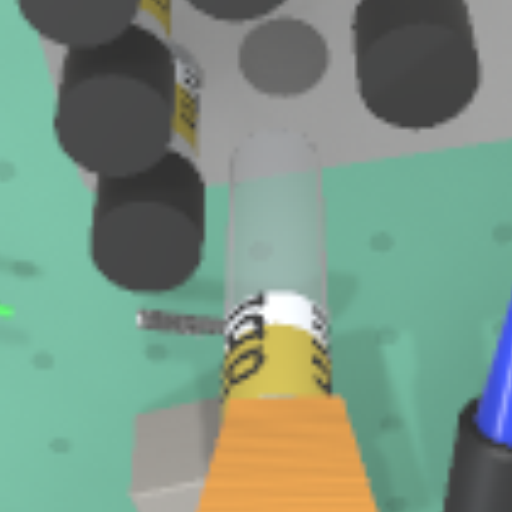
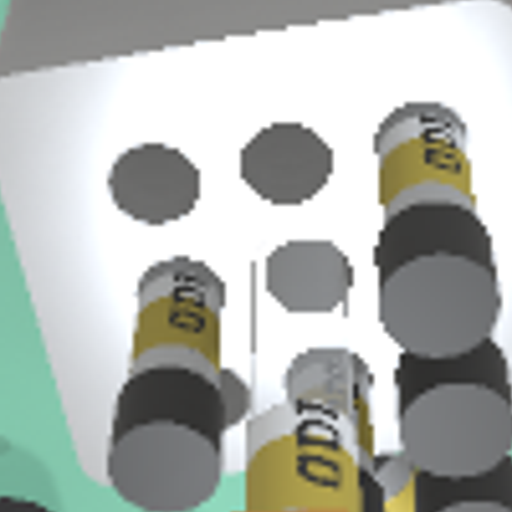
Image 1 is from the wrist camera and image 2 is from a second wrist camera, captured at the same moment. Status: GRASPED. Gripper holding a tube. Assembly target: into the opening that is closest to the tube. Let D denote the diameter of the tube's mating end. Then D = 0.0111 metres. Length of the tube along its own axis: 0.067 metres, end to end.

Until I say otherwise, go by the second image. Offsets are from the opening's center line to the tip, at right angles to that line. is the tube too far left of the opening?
no
